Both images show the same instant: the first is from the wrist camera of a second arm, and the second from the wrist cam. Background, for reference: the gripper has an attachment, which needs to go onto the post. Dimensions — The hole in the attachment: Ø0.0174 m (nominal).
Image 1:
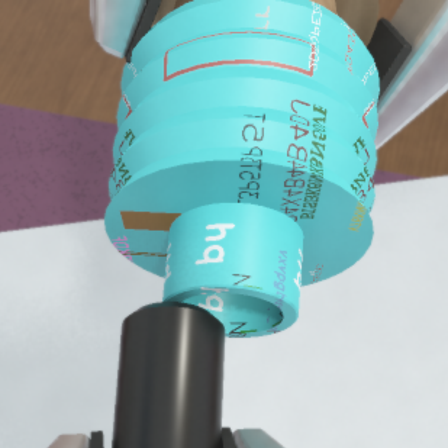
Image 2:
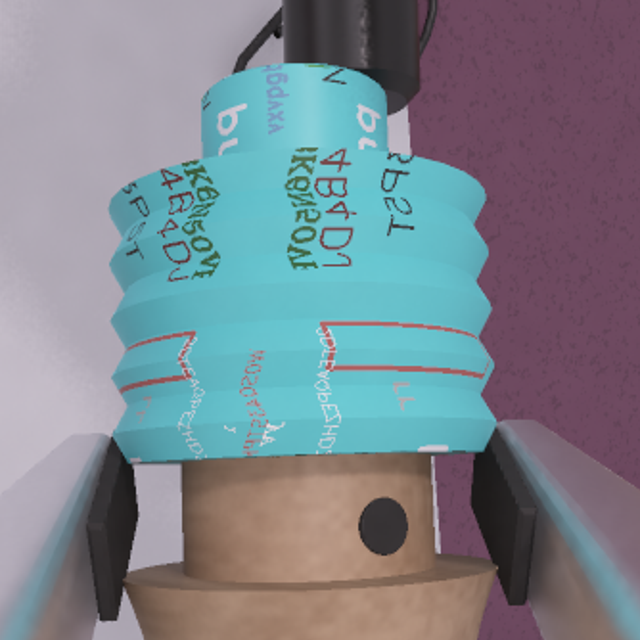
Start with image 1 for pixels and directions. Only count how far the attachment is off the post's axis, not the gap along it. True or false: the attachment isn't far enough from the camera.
True
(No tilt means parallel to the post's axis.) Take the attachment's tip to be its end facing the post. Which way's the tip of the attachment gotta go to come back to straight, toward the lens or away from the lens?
Toward
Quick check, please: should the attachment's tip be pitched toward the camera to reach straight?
Yes
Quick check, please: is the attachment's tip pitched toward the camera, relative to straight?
No
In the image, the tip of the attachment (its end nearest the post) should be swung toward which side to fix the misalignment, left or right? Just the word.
right
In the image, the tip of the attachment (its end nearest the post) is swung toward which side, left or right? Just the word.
left
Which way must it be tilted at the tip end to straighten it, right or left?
right
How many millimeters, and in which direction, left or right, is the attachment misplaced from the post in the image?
9.0 mm, right
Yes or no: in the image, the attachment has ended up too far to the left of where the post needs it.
No
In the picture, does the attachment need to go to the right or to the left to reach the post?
It needs to go to the left.
